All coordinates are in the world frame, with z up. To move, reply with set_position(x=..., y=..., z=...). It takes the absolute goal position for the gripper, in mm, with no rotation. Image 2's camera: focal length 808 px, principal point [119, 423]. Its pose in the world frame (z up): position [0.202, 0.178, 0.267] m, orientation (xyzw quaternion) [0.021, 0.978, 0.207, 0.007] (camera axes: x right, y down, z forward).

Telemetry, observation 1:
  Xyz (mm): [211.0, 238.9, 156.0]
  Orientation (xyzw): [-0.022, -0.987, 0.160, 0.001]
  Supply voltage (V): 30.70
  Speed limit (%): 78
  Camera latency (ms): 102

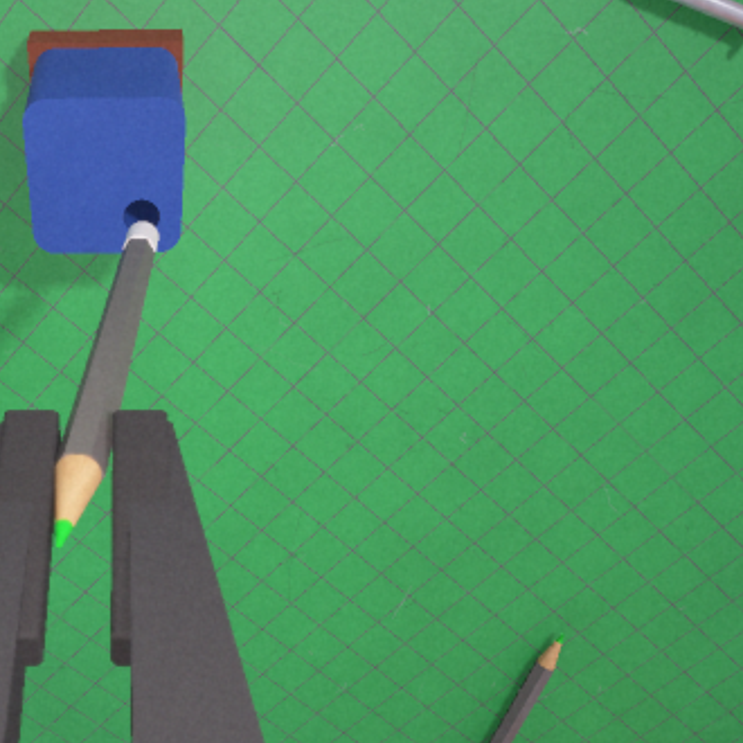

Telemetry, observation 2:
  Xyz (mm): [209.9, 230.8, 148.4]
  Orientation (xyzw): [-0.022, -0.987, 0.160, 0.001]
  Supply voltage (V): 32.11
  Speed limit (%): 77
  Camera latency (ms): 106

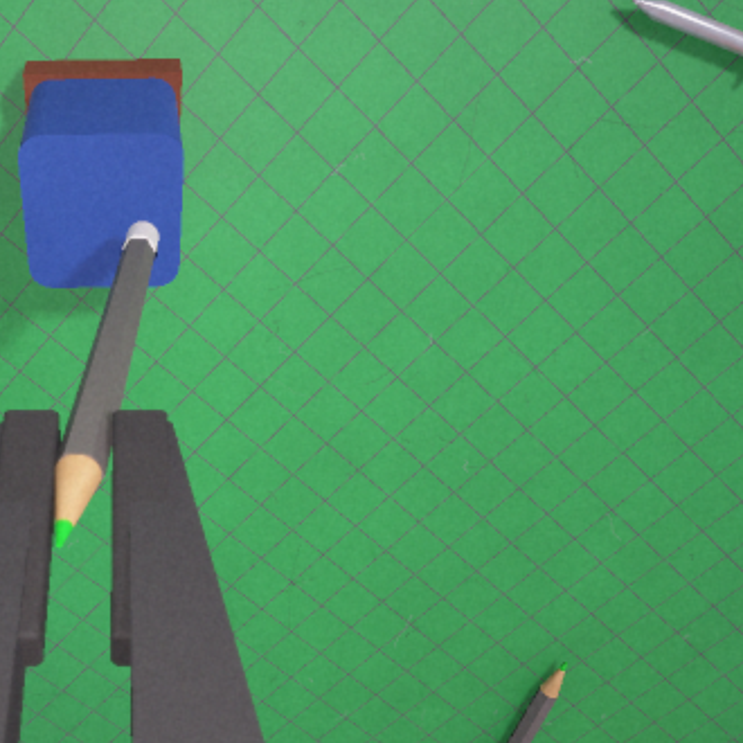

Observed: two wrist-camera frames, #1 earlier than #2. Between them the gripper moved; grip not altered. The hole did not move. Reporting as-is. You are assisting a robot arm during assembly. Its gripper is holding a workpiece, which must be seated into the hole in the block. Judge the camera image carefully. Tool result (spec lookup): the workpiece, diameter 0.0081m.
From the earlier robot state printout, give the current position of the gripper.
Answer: [209.9, 230.8, 148.4]
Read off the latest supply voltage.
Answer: 32.11 V
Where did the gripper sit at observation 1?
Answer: [211.0, 238.9, 156.0]
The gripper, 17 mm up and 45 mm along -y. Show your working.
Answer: Now at [209.9, 230.8, 148.4]
Move by [0.0, -45.0, 17.0]
x: 209.9 + 0.0 = 209.9
y: 230.8 - 45.0 = 185.8
z: 148.4 + 17.0 = 165.4
Answer: set_position(x=209.9, y=185.8, z=165.4)
